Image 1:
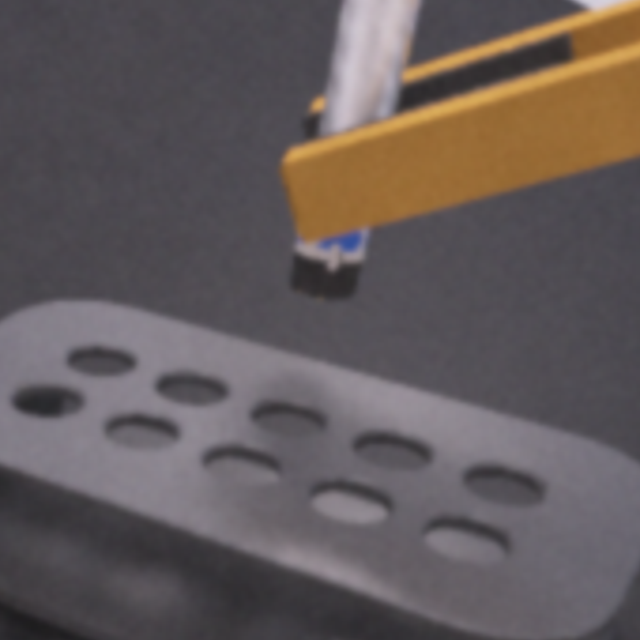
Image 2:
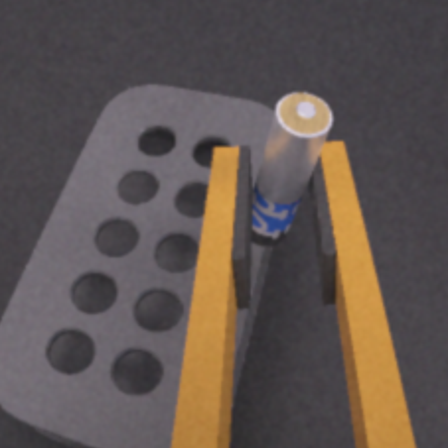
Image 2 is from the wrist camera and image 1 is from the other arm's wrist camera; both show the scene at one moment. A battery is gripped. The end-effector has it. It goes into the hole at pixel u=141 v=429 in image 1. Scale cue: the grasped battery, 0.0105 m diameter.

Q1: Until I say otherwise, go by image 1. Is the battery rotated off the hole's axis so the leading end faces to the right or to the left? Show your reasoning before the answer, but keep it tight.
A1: Leading end at (321, 291)
30 mm back along its center line: (363, 88)
If it were straight, that would be at (358, 94)
The difference has a component of 5.9 px to the right
At about 6.95 px/mm, that's 5.9 / 6.95 = 0.8 mm
Its tail end leans asin(0.8 / 30) = 2° that way, so its leading end points to the left
So: Left
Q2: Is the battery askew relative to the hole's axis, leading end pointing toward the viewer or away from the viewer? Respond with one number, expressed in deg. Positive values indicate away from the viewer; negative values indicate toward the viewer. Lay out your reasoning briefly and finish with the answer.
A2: If it were straight, the battery would be seen about 68° from end-on
It's seen about 77° from end-on
Its tail end leans 77 - 68 = 9° away from the viewer, so its leading end points toward the viewer
So: -9
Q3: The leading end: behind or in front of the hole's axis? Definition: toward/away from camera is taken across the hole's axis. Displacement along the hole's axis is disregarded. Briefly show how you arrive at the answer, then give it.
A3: Image 1: leading end at (321, 291), hole at (141, 429)
Image 2: leading end at (264, 228), hole at (137, 185)
Let g be the gap along the axis, d the offset away from image 1's camera, and s the offset to the right in image 1
s ≈ 24.1 mm
In image 1 it looks 24.0 mm out along the axis: 0.88 g + 0.48 d - 0.03 s = 24.0
In image 2 it looks 26.0 mm across the axis (right is positive): 0.98 d - 0.19 s = 26.0
Solving: g = 11.1 mm, d = 31.2 mm
So: Behind
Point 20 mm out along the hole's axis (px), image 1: (155, 302)
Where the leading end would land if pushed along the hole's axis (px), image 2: (264, 249)
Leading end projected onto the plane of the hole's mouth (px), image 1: (309, 356)
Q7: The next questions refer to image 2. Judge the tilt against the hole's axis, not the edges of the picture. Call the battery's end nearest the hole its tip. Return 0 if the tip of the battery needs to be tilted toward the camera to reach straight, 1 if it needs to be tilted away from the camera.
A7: 0
